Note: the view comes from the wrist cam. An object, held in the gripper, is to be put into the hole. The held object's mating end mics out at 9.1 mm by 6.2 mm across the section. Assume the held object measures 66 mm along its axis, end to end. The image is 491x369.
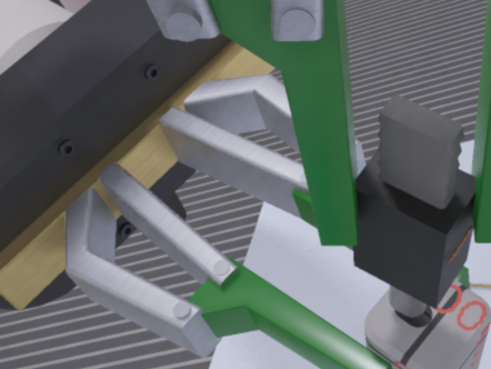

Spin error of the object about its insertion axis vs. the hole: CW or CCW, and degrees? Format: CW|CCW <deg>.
CCW 7
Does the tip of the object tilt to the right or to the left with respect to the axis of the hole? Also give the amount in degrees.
Left, 1 deg
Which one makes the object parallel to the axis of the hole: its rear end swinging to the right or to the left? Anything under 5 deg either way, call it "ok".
ok
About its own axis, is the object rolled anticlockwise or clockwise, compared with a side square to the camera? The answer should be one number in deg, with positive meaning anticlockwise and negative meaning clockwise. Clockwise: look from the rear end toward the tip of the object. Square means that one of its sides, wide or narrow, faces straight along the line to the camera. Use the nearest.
-26
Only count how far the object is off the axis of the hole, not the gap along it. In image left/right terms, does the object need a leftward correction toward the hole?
No
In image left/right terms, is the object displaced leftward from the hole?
Yes
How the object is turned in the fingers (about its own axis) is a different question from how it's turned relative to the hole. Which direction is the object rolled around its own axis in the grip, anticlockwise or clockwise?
Clockwise
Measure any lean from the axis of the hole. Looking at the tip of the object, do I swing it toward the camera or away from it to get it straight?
Away
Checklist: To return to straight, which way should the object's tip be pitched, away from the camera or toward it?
The tip should be pitched 3° away from the camera.
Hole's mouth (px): [413, 310]
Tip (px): [407, 304]
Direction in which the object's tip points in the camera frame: [0.00, 0.48, 0.88]
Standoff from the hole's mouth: 2.9 mm
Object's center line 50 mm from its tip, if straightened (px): [410, 190]
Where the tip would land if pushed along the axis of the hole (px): [407, 308]
